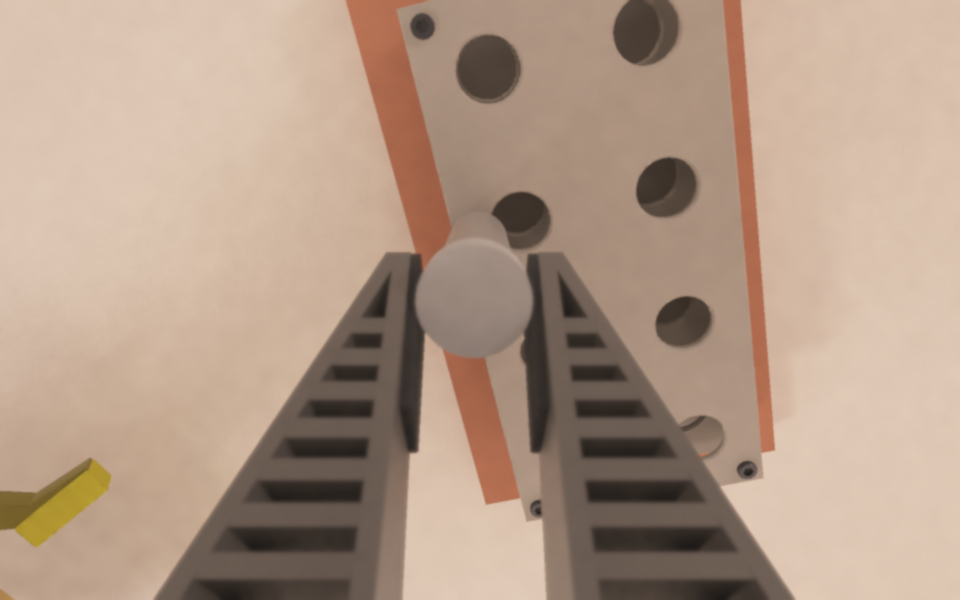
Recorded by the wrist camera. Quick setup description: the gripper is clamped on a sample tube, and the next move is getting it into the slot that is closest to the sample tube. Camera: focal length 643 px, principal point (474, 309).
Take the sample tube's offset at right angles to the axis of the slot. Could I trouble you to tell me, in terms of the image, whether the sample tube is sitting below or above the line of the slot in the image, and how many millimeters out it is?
Below, 5 mm
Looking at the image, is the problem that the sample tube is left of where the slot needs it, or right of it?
It's left of it.
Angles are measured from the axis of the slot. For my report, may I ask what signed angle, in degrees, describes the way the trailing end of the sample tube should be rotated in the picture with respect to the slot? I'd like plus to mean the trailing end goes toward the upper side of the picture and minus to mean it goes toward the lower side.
-8°
